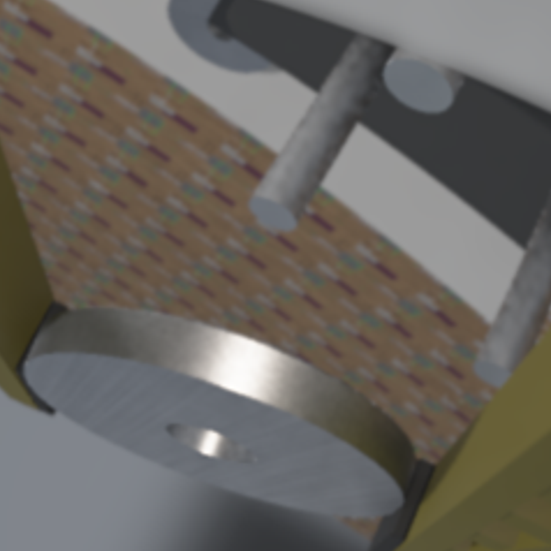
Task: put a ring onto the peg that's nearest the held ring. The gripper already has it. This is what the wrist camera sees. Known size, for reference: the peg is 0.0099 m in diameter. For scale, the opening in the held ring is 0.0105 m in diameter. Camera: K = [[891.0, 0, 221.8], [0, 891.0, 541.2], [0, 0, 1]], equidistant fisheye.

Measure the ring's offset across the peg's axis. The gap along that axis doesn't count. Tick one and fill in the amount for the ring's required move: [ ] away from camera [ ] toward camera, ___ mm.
Away from camera, 1.6 mm
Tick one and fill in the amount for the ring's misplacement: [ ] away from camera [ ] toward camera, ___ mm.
Toward camera, 1.6 mm
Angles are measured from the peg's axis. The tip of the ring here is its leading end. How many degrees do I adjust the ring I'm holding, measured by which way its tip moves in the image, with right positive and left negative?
9°
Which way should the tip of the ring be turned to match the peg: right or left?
Right
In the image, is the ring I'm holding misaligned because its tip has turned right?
No
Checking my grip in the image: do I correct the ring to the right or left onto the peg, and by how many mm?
Right, 1.1 mm
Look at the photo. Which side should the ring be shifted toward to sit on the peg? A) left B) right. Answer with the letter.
B
